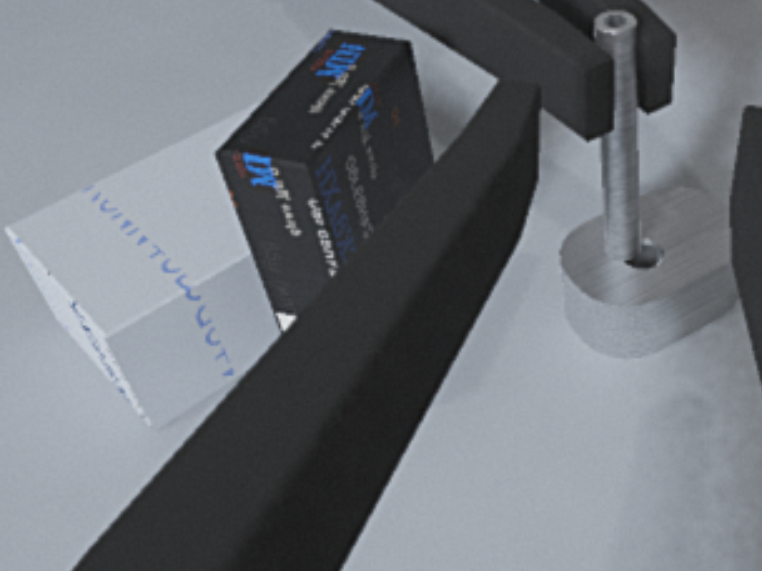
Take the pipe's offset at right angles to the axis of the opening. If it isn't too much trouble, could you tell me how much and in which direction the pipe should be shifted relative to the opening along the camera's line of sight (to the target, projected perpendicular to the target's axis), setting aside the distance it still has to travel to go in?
1.7 mm toward the camera
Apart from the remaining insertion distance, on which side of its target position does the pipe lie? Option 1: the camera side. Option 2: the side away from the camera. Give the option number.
2
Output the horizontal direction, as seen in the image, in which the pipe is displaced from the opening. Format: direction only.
left
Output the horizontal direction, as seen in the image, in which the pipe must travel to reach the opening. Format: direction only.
right
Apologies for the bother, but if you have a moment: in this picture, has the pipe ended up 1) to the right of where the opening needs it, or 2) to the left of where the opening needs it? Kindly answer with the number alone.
2
